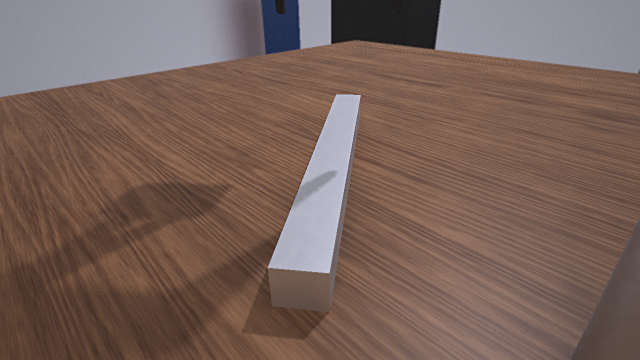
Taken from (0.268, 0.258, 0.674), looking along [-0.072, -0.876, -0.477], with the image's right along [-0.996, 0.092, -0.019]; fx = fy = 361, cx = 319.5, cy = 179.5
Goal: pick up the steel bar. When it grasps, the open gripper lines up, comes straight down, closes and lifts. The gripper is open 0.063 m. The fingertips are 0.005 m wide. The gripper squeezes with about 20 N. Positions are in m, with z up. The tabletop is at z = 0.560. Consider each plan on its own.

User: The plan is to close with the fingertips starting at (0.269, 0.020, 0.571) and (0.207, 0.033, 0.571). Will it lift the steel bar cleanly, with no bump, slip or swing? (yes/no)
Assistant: yes

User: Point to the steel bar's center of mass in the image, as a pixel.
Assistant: (334, 157)

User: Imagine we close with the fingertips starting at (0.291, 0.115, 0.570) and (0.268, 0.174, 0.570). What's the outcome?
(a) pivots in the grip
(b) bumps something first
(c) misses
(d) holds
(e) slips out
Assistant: e

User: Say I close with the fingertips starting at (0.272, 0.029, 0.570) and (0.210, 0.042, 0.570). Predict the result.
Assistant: It's held firmly, and lifts cleanly.

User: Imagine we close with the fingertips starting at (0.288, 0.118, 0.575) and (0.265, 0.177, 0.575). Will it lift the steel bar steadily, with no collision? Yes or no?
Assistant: No
